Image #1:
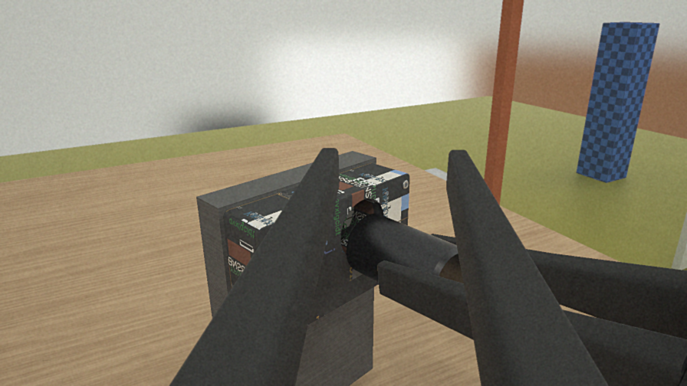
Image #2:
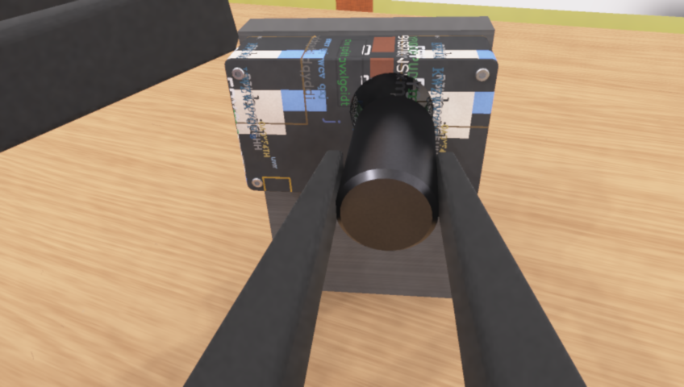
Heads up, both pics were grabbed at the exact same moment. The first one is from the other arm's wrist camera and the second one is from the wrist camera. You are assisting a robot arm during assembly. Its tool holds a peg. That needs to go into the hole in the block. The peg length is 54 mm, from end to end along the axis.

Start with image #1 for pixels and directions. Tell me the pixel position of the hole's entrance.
(363, 228)
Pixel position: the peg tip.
(365, 241)
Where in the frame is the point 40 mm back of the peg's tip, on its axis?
(427, 269)
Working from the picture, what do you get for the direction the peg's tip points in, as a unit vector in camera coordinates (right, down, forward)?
[-0.68, -0.27, 0.69]
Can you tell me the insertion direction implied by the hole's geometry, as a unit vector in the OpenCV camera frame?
[-0.70, -0.26, 0.67]
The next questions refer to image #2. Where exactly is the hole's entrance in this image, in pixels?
(391, 112)
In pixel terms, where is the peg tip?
(394, 131)
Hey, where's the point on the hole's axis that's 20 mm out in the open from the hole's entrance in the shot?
(389, 137)
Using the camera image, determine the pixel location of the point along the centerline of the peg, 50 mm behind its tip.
(386, 207)
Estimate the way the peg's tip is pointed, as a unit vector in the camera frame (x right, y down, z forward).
[0.14, -0.58, 0.80]
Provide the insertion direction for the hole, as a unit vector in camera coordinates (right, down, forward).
[0.11, -0.58, 0.81]
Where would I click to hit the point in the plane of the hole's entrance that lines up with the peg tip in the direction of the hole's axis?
(394, 130)
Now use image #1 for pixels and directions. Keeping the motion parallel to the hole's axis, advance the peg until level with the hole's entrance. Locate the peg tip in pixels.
(365, 240)
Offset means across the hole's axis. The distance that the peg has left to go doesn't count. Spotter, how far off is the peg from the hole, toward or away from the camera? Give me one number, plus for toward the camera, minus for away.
-5.5 mm
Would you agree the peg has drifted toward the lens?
No
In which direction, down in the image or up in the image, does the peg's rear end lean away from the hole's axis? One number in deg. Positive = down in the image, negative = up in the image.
1
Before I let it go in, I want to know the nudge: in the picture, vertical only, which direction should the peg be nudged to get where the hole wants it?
Up
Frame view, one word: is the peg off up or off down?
down
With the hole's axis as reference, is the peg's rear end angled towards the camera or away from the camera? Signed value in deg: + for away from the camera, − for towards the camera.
-1
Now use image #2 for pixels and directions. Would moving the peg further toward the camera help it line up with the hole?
Yes
